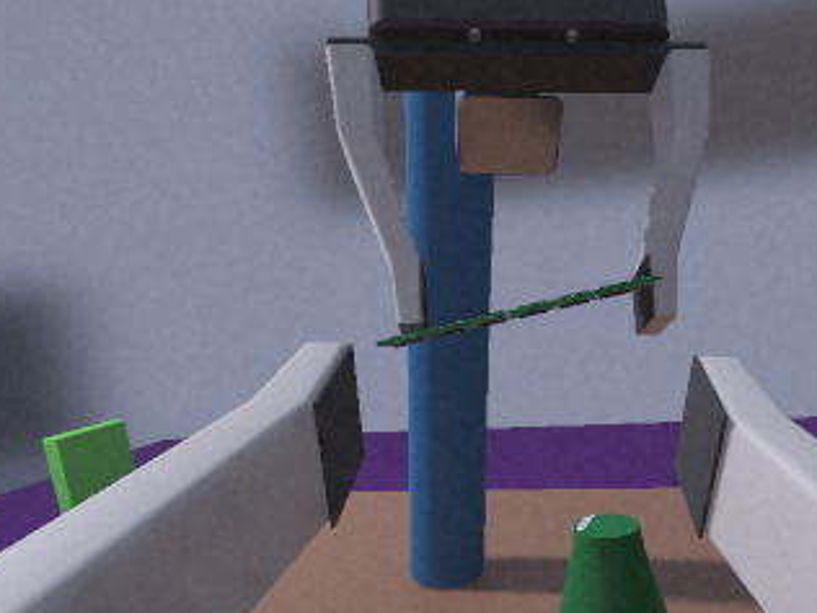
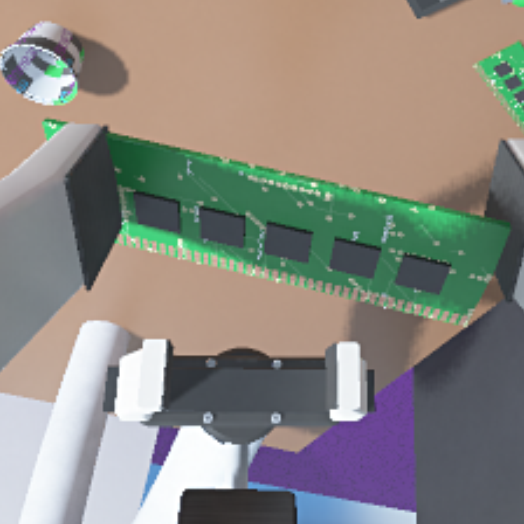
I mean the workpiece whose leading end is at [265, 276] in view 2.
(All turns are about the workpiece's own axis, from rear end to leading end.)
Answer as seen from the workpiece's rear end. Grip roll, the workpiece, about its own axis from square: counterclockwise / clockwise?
clockwise
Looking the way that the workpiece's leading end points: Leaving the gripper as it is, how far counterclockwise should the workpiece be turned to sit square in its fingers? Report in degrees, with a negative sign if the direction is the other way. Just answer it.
+11
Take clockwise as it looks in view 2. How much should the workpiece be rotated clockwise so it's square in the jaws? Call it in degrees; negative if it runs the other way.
-11
